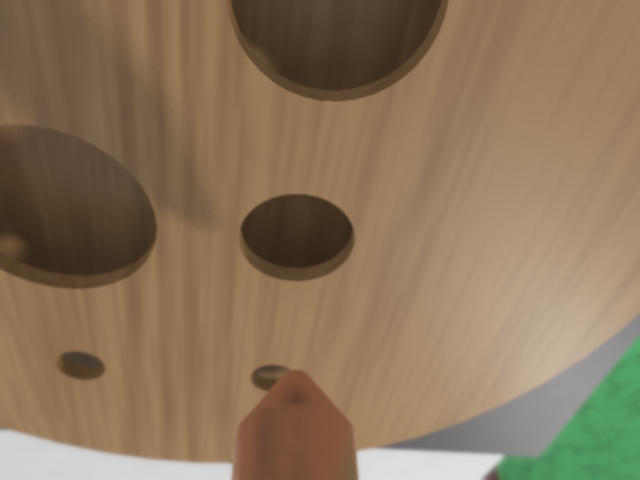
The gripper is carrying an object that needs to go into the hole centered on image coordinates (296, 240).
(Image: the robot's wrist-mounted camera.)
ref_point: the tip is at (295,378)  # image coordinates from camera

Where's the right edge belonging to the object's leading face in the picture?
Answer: (309,377)
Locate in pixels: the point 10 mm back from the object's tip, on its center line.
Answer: (295,423)
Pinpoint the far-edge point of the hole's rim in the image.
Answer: (296,281)
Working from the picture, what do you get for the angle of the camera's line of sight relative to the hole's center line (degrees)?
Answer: 41
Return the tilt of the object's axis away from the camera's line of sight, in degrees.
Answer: 54
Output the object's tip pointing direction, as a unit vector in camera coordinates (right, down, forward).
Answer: [-0.03, -0.64, 0.77]
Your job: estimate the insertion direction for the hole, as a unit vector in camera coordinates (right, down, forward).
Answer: [-0.03, -0.66, 0.75]
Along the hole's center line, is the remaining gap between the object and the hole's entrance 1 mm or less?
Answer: no
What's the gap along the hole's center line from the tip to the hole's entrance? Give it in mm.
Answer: 18.0 mm
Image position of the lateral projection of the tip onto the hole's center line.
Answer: (297,309)
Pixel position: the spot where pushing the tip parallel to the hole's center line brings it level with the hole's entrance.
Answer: (295,309)
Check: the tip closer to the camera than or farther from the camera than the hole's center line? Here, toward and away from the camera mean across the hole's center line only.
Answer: farther
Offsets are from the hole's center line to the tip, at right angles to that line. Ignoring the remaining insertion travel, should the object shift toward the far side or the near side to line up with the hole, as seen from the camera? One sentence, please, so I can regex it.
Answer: It should shift toward the near side.
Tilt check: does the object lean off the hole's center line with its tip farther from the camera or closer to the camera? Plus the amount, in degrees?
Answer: 1° farther
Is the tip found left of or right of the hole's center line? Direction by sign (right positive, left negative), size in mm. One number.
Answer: -0.2
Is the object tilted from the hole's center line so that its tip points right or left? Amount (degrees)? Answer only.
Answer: 0°
